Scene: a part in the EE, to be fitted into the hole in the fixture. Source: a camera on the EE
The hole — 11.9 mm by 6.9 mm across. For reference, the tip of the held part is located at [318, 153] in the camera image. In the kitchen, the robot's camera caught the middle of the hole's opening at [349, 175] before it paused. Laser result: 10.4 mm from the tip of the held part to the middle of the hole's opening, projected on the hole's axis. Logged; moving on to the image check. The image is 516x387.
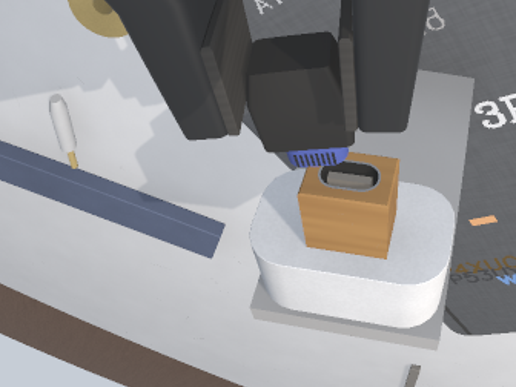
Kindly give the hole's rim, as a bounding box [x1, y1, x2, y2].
[320, 161, 378, 189]
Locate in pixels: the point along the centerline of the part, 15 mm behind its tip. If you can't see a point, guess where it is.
[302, 99]
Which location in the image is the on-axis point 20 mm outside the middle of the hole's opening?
[346, 102]
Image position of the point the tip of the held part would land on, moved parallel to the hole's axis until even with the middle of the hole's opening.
[322, 189]
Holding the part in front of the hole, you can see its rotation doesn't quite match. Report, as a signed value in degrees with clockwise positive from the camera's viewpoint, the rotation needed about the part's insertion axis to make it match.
+10.2 degrees
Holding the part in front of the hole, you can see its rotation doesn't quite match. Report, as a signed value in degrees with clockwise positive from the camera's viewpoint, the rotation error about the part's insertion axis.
-10.2 degrees
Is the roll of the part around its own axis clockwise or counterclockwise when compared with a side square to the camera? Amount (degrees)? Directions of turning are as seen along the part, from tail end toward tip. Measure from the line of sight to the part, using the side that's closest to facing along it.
15.8 deg clockwise
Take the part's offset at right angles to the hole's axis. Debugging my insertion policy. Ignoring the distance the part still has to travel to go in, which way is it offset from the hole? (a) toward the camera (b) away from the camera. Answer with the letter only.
a
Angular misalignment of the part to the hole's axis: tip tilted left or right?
right
